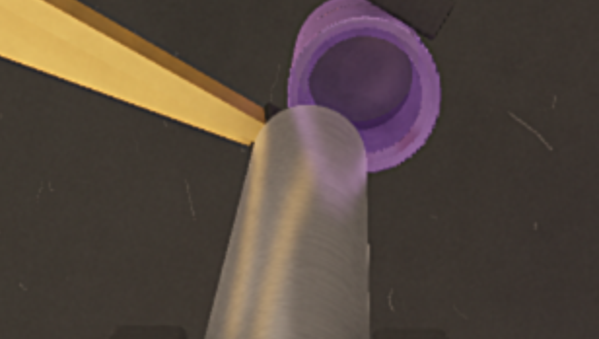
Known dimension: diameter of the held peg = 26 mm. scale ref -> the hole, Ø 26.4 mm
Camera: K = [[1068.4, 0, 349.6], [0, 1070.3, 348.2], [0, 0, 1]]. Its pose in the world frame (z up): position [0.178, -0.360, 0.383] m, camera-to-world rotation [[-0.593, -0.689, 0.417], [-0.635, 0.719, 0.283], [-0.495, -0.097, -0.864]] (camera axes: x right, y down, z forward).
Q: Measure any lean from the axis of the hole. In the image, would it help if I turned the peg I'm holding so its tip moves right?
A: No
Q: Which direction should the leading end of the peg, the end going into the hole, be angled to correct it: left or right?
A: left
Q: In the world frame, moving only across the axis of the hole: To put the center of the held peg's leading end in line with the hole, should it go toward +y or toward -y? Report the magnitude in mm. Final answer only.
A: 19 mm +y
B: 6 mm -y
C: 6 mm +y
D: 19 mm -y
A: D
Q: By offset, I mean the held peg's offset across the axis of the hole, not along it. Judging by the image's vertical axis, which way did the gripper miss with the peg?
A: Down
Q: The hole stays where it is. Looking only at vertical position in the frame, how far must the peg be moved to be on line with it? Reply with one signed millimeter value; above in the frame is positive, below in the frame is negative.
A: +14 mm
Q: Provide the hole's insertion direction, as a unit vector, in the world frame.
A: [0.66, 0.00, -0.75]
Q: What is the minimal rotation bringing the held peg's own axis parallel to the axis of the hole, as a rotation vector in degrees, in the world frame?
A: [5, 3, 4]
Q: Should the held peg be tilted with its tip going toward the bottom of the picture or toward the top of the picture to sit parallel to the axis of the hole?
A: Down
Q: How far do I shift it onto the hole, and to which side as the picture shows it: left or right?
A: 13 mm to the right
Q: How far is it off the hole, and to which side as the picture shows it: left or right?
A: 13 mm to the left
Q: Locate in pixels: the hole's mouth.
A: [364, 97]
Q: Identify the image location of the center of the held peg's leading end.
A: [309, 161]
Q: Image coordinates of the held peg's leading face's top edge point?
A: [308, 105]
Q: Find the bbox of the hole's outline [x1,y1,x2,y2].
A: [306, 37, 422, 154]
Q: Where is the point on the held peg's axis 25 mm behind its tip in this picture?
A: [304, 202]
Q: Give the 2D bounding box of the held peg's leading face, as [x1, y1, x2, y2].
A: [252, 105, 365, 213]
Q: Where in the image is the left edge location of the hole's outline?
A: [306, 97]
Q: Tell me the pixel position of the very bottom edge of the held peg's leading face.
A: [310, 214]
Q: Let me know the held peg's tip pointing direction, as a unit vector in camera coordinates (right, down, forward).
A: [0.01, -0.50, 0.87]
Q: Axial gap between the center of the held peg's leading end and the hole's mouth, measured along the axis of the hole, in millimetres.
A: Can't tell exactly when looking along the axis: roughly 0 to 23 mm. A look from the side would help.
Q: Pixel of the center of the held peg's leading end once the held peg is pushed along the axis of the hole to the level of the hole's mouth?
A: [309, 158]
